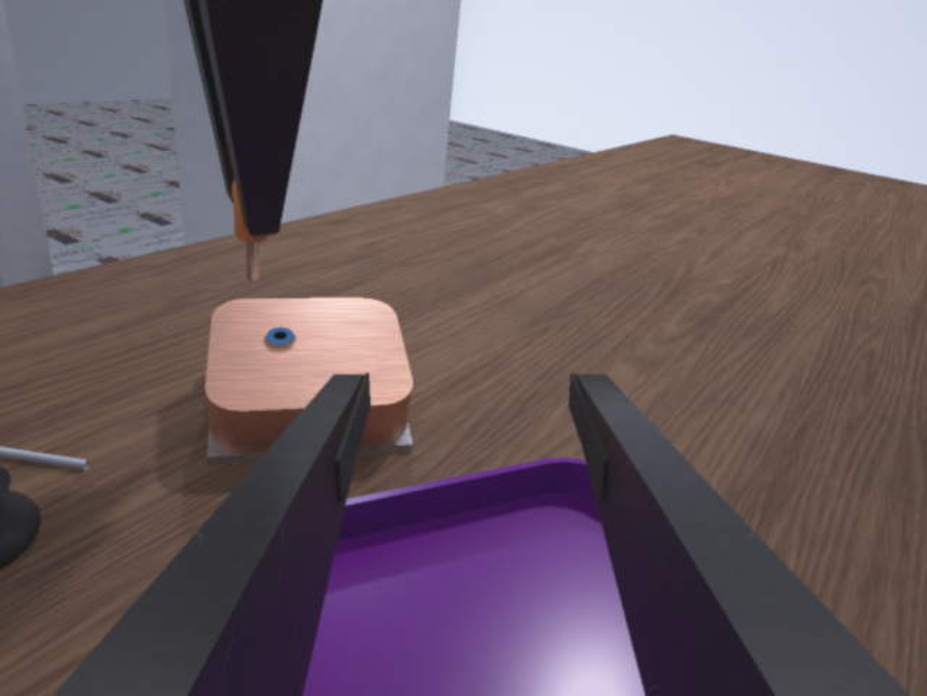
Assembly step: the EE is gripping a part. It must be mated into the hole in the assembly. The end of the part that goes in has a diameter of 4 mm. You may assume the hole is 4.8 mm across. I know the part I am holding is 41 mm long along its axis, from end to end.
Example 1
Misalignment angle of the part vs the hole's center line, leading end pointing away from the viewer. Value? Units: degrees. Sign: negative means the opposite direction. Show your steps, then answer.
If it were straight, the part would be seen about 57° from end-on
It's seen about 53° from end-on
Its rear end leans 57 - 53 = 4° toward the viewer, so its leading end points away from the viewer
Answer: 4
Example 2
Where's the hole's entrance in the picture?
[280, 335]
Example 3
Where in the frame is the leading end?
[252, 278]
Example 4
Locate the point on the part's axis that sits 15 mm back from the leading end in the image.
[252, 240]
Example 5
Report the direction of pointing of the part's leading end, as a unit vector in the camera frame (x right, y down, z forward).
[-0.19, 0.73, 0.65]
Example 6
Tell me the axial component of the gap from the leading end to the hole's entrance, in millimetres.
24.8 mm
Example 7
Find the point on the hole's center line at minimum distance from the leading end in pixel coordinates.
[279, 277]
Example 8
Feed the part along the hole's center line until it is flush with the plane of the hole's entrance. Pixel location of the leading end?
[255, 336]
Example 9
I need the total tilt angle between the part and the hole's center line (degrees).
4°
